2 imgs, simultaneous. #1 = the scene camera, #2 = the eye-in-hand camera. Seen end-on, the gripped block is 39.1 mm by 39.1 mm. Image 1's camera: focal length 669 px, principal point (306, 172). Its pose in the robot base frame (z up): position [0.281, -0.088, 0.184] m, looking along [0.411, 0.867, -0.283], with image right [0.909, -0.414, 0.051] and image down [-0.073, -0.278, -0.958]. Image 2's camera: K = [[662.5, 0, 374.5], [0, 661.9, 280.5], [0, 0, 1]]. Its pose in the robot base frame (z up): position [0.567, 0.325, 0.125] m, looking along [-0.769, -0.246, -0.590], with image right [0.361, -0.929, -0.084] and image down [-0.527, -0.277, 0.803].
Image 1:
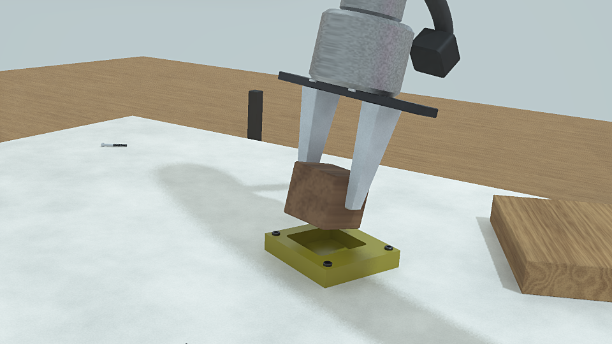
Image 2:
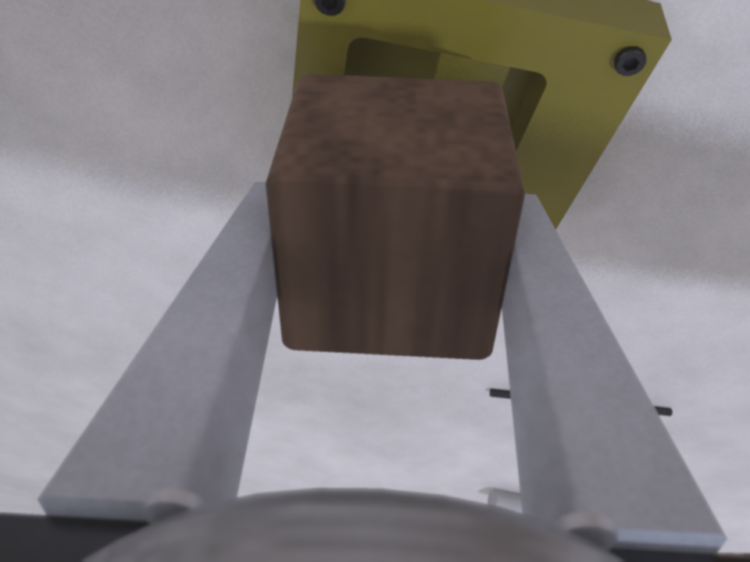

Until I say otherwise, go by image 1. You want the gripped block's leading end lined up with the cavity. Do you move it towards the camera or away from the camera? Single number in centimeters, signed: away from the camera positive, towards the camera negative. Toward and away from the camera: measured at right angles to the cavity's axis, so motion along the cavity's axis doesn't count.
-0.51
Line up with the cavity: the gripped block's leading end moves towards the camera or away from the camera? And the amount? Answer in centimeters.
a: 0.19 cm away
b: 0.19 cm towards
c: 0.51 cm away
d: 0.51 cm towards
d
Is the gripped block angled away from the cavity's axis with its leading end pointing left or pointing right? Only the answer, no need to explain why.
Left
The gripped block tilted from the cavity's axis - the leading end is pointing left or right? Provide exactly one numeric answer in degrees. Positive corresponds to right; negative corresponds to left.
-9.4
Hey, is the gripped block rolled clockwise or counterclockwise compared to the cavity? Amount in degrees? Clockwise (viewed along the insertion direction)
Counterclockwise, 9.2°
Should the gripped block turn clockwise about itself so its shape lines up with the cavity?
Yes
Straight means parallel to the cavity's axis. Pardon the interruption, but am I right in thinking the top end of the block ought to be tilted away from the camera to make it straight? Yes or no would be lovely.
No
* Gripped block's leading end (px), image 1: (321, 220)
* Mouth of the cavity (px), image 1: (326, 239)
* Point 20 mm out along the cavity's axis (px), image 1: (327, 212)
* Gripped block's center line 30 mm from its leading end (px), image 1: (331, 178)
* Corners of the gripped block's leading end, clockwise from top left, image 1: (283, 212), (319, 212), (359, 228), (323, 230)
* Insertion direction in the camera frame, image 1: [-0.05, 0.96, 0.28]
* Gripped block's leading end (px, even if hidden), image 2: (395, 165)
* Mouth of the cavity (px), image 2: (428, 133)
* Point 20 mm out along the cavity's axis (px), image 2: (424, 199)
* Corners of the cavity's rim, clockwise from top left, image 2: (349, 34), (551, 75), (489, 209), (326, 180)
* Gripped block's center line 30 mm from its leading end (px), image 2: (391, 256)
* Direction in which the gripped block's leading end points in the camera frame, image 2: [0.05, -0.66, 0.75]
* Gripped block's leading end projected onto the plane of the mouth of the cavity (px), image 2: (399, 127)
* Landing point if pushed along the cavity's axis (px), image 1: (320, 236)
